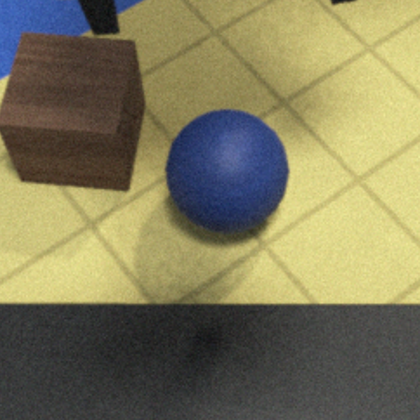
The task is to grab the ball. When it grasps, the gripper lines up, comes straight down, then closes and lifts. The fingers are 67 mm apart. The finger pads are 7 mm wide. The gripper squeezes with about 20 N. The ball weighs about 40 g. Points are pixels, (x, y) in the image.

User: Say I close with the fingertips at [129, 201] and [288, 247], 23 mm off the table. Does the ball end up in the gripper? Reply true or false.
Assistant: false
